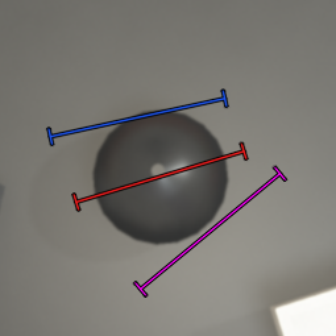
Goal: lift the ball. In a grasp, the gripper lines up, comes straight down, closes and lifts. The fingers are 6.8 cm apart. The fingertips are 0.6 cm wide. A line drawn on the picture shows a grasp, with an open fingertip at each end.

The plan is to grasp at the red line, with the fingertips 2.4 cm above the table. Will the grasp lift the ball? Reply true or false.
true
